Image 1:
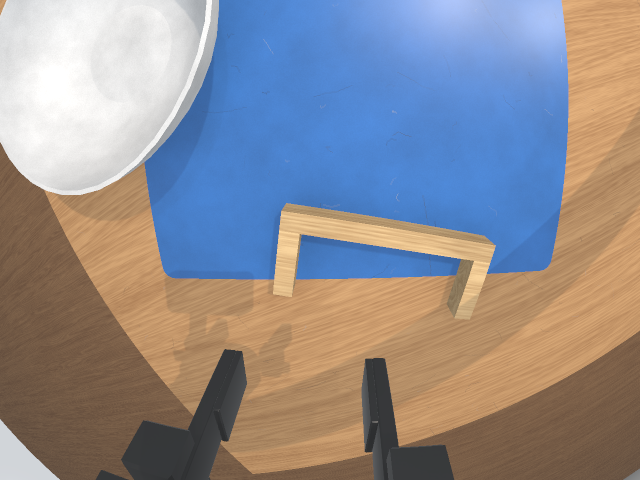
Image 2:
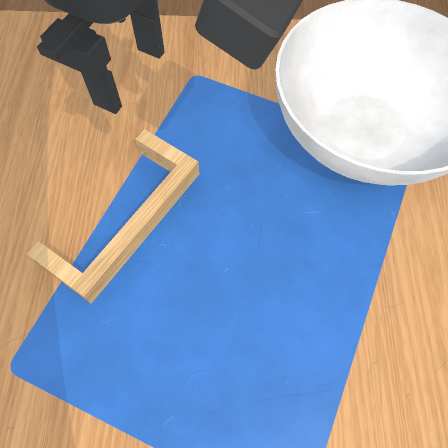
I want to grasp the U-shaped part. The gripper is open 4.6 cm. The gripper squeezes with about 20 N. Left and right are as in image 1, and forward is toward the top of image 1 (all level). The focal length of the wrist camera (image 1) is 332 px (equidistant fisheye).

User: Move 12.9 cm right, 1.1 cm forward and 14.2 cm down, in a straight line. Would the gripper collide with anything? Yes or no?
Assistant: Yes

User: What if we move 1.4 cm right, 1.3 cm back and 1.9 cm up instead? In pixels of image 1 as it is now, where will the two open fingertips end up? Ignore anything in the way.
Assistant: (273, 429) and (399, 433)

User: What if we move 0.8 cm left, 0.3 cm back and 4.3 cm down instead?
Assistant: (251, 315) and (342, 320)

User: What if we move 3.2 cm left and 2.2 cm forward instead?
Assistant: (161, 315) and (276, 326)

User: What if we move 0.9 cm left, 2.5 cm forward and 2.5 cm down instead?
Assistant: (232, 282) and (341, 288)

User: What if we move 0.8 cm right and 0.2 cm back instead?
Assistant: (265, 372) and (382, 377)

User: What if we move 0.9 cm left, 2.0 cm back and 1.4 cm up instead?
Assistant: (221, 422) and (336, 433)

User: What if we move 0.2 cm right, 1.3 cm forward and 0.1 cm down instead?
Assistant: (247, 341) and (371, 347)

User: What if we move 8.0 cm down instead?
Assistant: (277, 278) and (355, 281)
